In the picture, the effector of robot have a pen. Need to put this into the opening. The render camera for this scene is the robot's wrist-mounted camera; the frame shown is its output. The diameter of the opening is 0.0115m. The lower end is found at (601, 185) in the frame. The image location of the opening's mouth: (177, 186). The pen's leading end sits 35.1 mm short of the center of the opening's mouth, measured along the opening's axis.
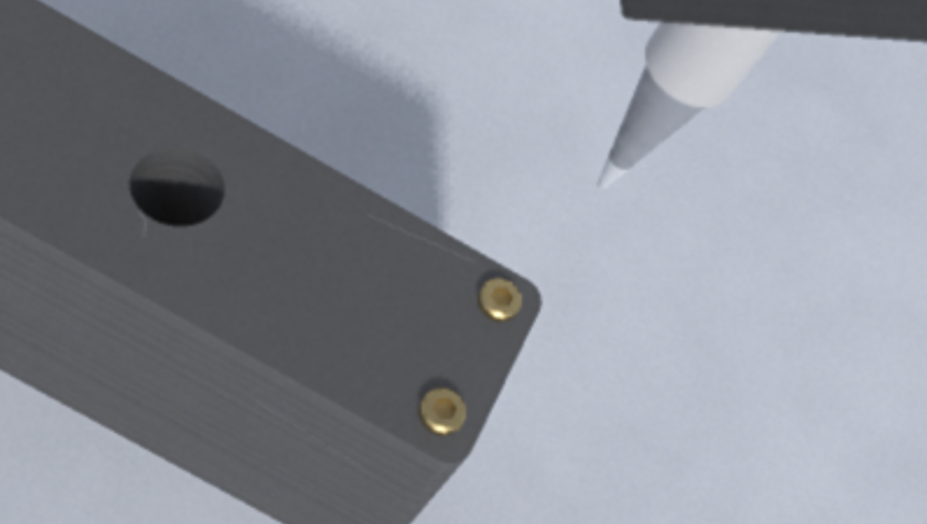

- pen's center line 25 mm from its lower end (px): (698, 54)
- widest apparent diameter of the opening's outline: 96 px
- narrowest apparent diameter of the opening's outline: 78 px
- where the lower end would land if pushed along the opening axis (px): (499, 321)
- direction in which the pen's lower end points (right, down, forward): [-0.39, 0.54, 0.75]
